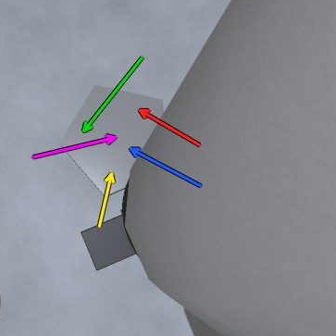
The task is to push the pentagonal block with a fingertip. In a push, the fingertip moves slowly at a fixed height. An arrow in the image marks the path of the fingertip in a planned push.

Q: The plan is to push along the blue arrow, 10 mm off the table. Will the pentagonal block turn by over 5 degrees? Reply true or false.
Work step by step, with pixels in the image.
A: The push goes from (200, 185) to (131, 149).
In the image, it goes mostly left.
The center of mass is at (118, 140).
The push's line passes through the center of mass.
Pushing left, through the center of mass, slides it with almost no turn.
Answer: false
